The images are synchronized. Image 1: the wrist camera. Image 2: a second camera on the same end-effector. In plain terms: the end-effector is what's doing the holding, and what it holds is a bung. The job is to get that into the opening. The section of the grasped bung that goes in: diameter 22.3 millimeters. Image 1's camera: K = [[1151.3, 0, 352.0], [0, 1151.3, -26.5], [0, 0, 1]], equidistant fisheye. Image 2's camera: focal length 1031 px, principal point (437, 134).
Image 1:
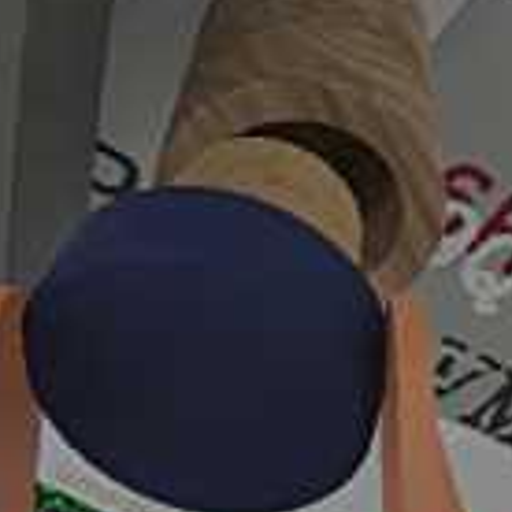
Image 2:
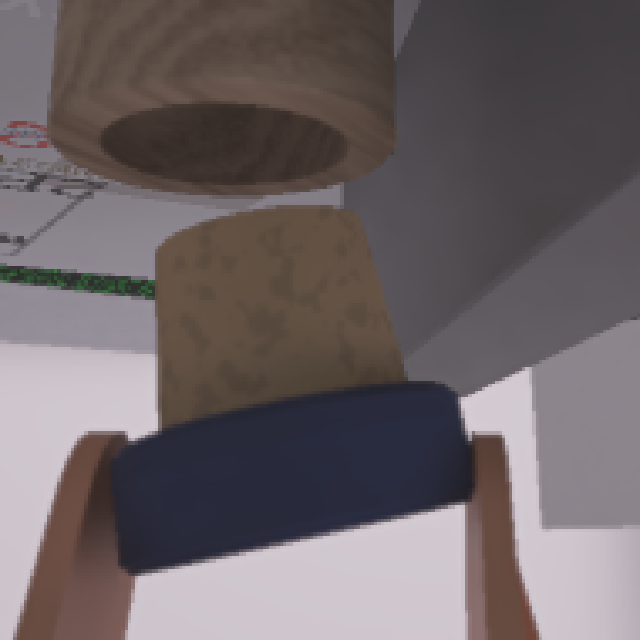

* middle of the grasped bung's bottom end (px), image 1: (266, 221)
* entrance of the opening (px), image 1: (298, 212)
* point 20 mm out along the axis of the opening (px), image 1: (287, 327)
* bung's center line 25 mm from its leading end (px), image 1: (195, 382)
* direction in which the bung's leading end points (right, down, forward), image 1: [0.18, -0.37, 0.91]
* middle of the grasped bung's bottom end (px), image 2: (260, 240)
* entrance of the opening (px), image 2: (226, 148)
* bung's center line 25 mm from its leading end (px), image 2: (302, 510)
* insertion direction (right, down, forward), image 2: [-0.04, -0.94, 0.34]
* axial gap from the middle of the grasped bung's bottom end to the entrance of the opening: 8 mm
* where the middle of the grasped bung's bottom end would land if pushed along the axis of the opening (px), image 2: (262, 161)
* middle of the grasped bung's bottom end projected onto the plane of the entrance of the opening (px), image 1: (271, 179)
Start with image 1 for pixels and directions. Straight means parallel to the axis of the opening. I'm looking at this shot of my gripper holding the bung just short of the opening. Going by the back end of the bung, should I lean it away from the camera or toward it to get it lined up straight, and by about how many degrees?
Toward the camera, 1.6°
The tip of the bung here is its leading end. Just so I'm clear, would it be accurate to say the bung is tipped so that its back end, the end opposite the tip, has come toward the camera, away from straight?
No
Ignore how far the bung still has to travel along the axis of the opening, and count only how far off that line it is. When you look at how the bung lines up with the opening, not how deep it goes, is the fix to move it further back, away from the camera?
Yes
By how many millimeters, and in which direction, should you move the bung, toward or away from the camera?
4 mm away from the camera
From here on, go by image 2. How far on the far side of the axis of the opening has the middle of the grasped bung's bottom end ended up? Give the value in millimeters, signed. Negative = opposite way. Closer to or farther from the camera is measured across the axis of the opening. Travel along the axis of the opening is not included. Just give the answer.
4
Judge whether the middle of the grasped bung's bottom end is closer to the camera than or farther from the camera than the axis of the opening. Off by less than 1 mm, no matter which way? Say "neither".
farther
